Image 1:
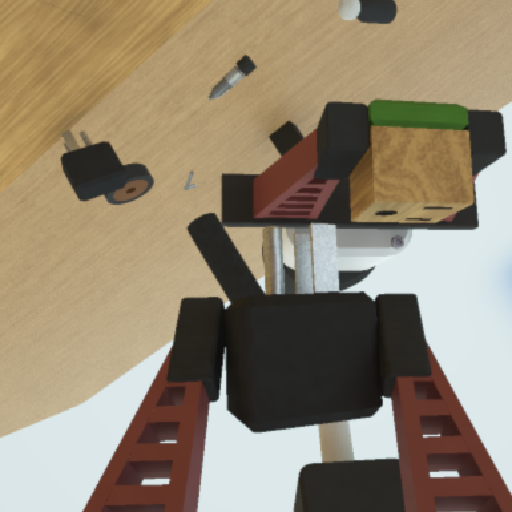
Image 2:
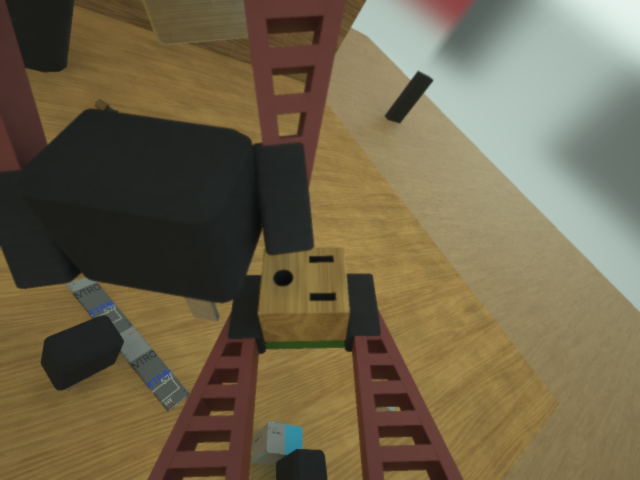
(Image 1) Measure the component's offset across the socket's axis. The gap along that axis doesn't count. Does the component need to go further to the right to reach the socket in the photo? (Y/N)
Y

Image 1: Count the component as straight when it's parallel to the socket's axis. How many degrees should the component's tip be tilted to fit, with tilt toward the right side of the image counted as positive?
1.9°

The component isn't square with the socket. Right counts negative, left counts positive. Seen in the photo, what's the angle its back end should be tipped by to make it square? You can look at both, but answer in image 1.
1.9°

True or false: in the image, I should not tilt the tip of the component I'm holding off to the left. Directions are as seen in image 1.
True
